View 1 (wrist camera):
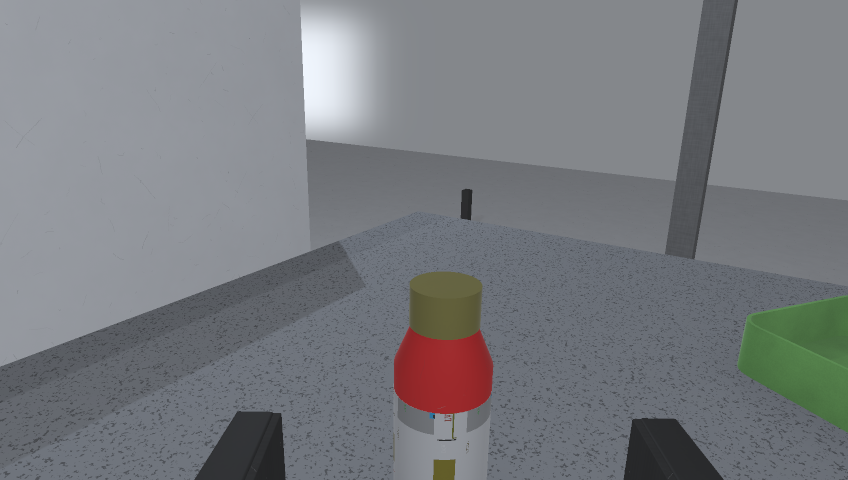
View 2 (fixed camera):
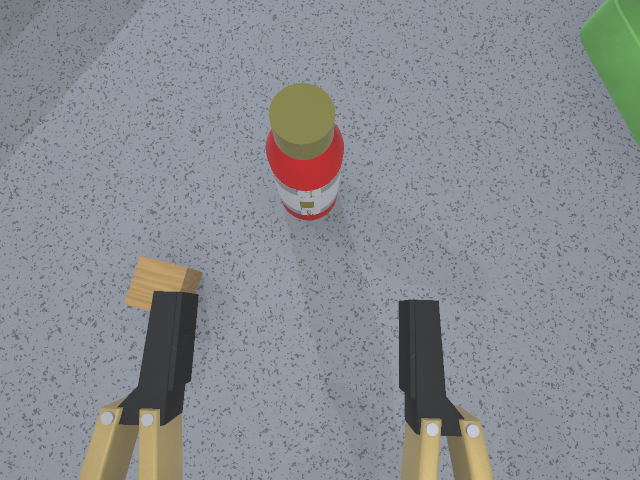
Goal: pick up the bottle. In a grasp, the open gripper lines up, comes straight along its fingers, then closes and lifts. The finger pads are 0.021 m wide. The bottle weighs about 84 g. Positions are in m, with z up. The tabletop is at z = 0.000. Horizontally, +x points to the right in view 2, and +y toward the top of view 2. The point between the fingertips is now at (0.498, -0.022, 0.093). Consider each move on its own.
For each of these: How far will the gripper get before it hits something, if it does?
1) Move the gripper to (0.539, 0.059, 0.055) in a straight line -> About 0.078 m
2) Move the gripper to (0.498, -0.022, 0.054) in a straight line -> All the way
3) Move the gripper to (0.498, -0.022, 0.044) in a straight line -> All the way
